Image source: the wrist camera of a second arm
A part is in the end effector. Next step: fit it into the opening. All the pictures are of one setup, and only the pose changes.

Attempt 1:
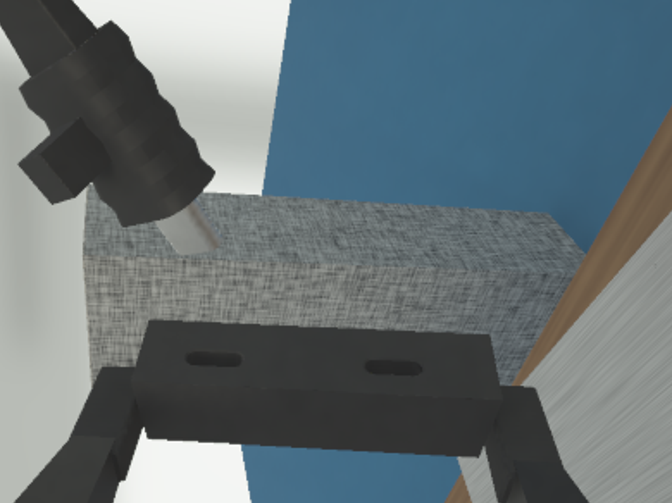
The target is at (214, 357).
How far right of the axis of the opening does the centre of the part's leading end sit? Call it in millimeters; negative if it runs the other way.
0.1

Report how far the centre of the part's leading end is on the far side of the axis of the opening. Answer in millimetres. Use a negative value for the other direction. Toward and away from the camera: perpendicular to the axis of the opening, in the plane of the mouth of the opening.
0.0

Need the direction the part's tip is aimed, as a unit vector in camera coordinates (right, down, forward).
[0.50, 0.65, 0.58]

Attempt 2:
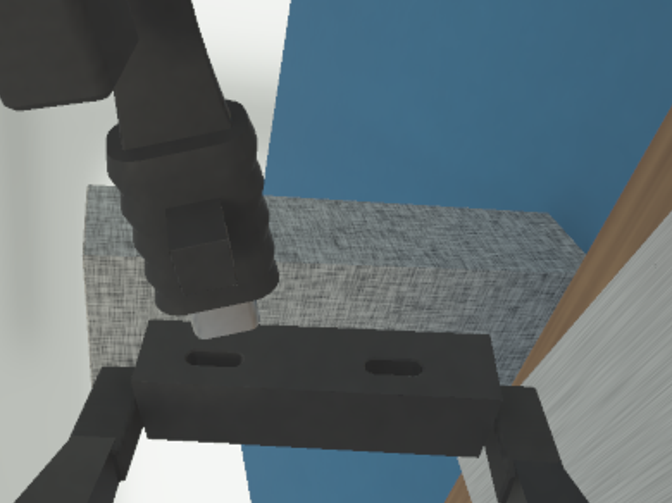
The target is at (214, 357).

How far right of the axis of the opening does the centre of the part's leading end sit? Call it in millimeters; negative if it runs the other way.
2.5

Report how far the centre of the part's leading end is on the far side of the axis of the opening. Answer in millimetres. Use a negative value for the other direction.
-11.6

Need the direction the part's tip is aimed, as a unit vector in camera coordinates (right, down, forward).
[0.13, 0.62, 0.77]

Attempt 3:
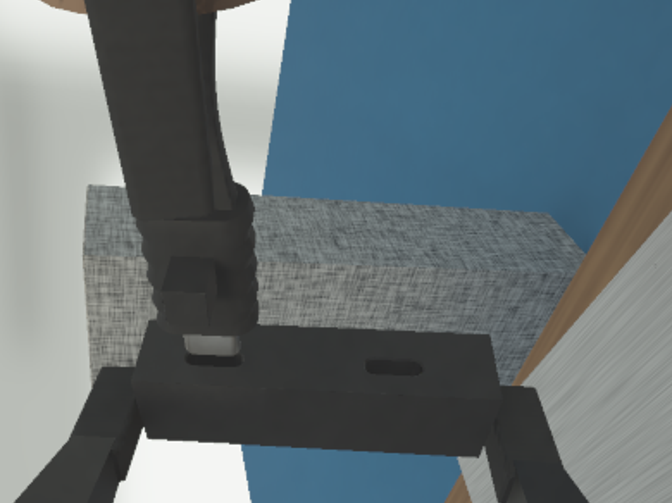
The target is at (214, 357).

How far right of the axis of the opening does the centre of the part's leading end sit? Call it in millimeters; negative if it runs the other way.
0.0

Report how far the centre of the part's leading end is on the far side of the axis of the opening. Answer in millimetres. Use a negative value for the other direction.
0.0

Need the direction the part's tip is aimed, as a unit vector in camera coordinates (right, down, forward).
[0.02, 0.64, 0.77]

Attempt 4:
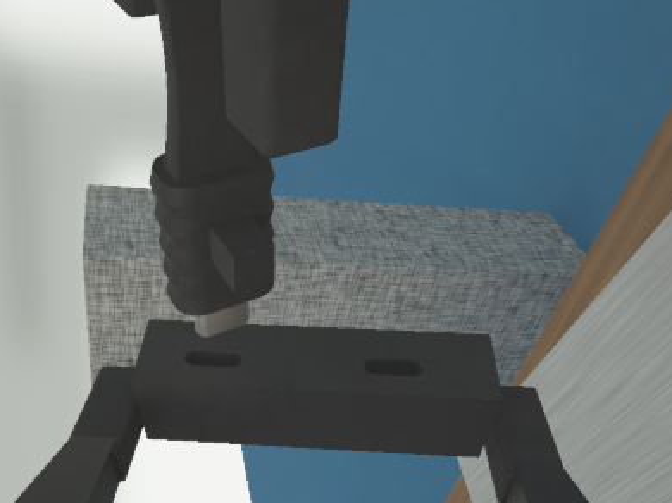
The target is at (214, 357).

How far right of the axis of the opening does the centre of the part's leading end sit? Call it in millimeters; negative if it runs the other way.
2.1

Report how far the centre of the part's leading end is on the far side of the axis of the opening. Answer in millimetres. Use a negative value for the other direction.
0.2

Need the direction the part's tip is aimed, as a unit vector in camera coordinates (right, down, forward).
[-0.01, 0.64, 0.77]

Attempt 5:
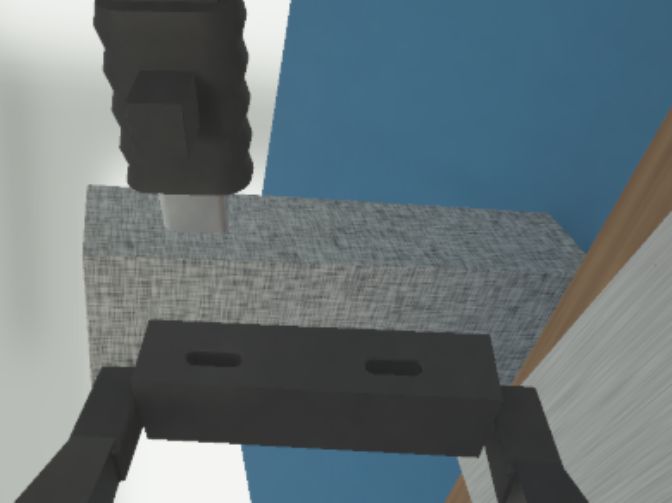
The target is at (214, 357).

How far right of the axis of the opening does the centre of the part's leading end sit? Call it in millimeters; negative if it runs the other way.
0.0

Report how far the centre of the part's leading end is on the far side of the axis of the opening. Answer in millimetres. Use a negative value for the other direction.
0.0

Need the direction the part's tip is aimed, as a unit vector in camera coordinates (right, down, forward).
[0.01, 0.63, 0.77]
